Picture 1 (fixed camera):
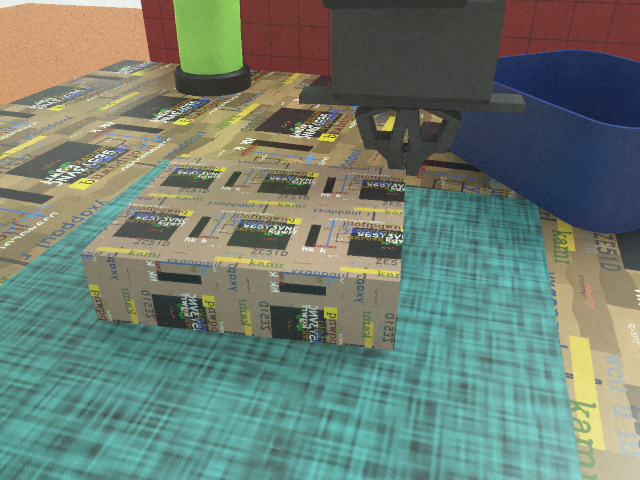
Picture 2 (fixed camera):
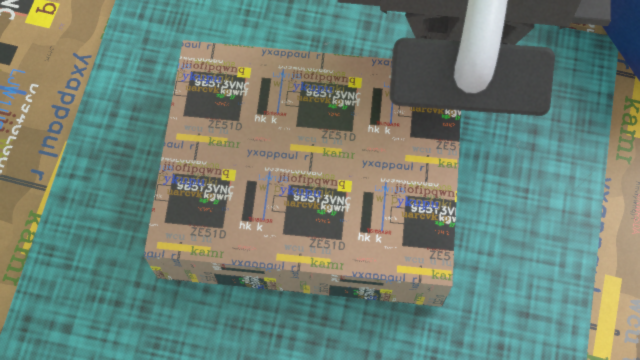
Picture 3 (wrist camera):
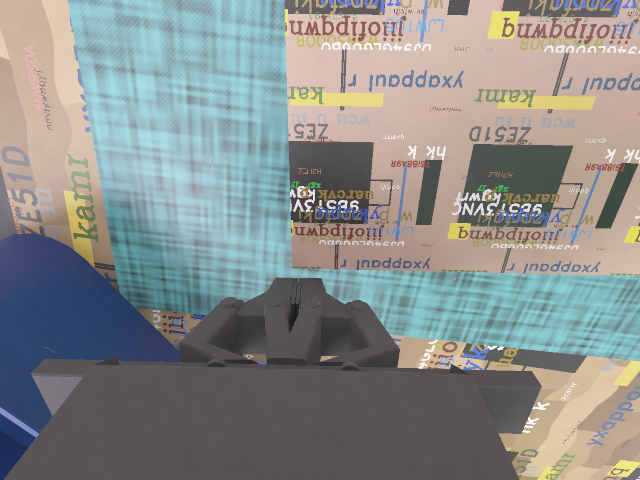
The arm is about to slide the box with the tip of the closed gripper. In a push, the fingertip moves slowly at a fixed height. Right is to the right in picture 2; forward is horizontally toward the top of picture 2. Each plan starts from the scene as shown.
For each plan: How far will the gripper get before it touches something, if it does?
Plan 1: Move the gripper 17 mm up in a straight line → All the way
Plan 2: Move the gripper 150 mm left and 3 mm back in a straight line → About 76 mm
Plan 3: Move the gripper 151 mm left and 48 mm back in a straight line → About 24 mm
